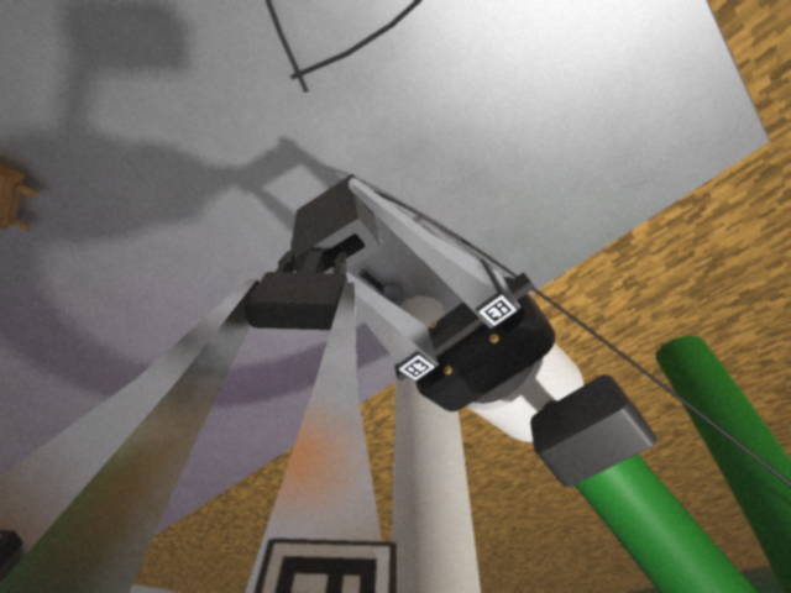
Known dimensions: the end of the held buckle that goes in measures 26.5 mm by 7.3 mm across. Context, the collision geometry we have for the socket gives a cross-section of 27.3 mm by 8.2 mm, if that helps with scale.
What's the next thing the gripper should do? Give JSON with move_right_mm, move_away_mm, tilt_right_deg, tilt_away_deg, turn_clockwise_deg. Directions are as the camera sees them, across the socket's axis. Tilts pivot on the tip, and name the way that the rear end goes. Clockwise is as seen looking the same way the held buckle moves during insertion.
{"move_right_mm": 7.2, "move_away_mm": 1.2, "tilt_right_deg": 9, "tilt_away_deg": 5, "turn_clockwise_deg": -33}

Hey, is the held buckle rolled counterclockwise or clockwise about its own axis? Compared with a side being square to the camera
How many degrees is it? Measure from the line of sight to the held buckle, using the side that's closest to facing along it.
Counterclockwise, 24 degrees

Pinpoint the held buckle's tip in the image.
(317, 259)

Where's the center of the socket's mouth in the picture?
(334, 255)

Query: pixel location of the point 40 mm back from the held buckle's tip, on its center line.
(294, 313)

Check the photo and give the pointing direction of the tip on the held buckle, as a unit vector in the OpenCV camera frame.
[0.02, -0.52, 0.85]

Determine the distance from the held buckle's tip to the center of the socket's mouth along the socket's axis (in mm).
5.3 mm

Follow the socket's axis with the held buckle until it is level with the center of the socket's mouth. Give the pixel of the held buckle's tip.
(317, 252)

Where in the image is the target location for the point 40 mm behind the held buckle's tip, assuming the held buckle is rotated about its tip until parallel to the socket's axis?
(314, 322)
